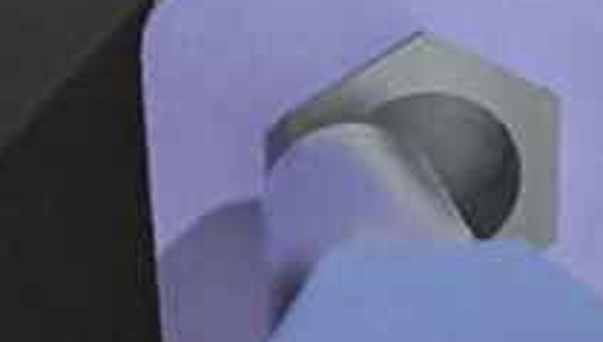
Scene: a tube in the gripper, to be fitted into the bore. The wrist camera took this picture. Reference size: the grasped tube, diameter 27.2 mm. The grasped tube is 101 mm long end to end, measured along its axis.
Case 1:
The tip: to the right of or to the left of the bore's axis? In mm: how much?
12 mm left

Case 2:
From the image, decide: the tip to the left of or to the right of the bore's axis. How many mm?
12 mm left

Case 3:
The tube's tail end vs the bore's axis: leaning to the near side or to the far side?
near side

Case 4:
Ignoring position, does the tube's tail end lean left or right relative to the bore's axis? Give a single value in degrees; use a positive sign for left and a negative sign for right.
-2
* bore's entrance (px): [427, 181]
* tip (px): [351, 210]
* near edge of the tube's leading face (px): [328, 127]
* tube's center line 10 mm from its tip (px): [357, 230]
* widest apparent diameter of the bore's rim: 191 px
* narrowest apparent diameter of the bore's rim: 172 px
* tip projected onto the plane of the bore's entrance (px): [347, 189]
